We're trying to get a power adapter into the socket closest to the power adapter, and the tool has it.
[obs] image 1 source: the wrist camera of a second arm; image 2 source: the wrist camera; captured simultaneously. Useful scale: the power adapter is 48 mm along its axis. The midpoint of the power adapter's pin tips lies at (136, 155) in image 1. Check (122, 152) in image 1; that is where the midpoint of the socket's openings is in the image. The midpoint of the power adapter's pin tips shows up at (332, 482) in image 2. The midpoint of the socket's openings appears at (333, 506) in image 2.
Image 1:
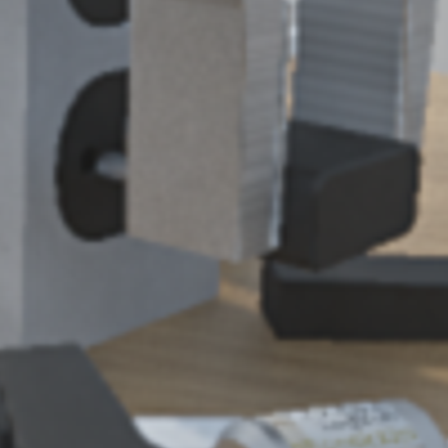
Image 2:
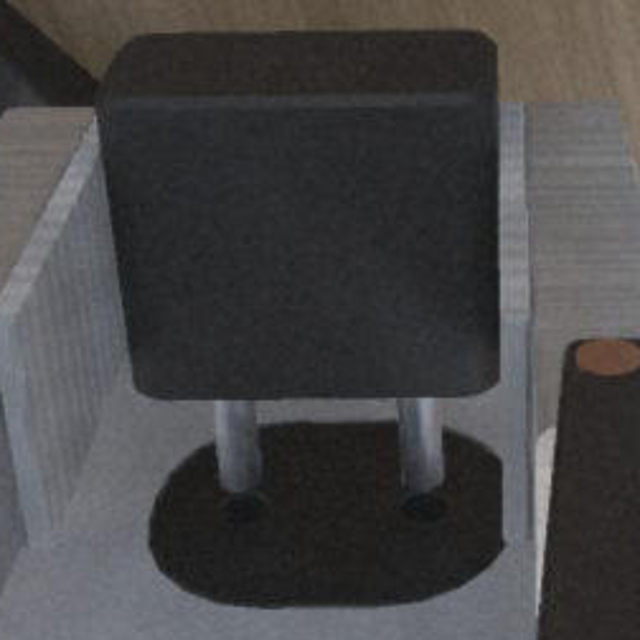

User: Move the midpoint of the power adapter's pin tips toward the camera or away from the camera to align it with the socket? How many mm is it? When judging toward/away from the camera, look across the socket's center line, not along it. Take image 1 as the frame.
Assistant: 0 mm
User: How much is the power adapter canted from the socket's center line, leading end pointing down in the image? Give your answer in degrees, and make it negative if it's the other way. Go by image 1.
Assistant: 0
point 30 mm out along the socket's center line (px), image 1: (264, 182)
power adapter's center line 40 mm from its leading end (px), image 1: (330, 197)
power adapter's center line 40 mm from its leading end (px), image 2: (306, 138)
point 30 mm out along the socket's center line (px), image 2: (315, 260)
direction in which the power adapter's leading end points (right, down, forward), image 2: [0.01, 0.89, 0.45]
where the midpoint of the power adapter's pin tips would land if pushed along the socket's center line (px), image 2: (334, 506)
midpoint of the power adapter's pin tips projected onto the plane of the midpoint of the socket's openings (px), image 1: (122, 152)
